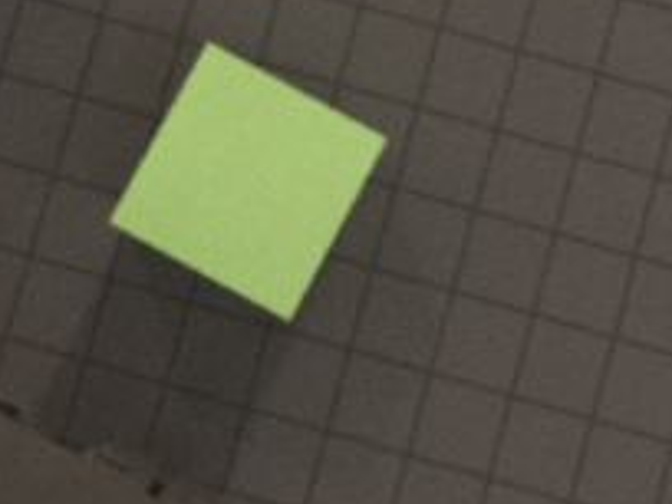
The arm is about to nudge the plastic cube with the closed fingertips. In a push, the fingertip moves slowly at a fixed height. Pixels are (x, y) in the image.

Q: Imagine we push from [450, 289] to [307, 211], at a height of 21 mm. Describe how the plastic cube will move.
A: It slides along with almost no turn.

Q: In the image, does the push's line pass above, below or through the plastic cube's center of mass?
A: Through it
